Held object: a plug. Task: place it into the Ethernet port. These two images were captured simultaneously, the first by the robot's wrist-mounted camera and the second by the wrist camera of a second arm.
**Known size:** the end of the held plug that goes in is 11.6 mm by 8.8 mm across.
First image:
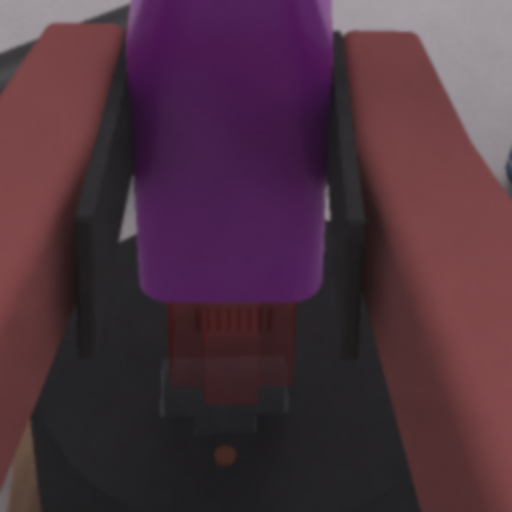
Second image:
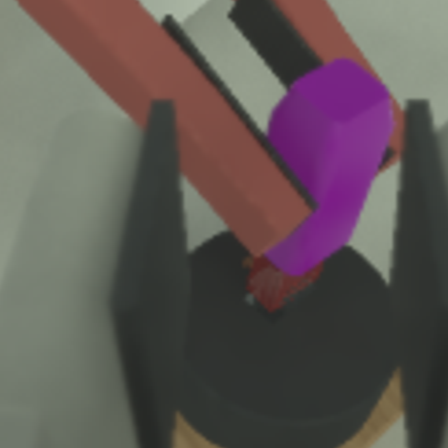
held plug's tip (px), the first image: (232, 361)
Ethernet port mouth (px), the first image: (224, 385)
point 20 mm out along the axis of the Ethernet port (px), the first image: (225, 238)
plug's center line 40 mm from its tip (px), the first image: (231, 32)
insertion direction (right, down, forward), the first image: [-0.08, 0.79, 0.60]
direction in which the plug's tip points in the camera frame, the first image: [-0.07, 0.79, 0.62]
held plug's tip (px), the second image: (281, 284)
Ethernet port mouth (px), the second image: (281, 292)
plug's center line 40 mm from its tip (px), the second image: (330, 128)
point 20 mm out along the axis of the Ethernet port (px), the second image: (303, 226)
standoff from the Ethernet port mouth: 3.5 mm
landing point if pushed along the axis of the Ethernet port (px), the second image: (278, 295)
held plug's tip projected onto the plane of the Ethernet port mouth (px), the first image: (232, 385)

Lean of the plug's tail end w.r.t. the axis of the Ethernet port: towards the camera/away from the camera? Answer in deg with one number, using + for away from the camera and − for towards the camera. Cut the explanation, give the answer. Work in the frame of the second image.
1

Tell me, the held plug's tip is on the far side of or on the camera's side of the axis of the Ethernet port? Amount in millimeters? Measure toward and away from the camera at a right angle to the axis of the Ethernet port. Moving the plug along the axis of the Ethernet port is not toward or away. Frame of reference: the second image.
camera's side, 0.7 mm

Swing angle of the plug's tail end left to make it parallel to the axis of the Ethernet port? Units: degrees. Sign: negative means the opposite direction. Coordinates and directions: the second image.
0

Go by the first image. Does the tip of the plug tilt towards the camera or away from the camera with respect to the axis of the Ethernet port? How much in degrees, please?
away, 1°

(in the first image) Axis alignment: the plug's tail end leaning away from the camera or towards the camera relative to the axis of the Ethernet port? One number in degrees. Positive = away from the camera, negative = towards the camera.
-1
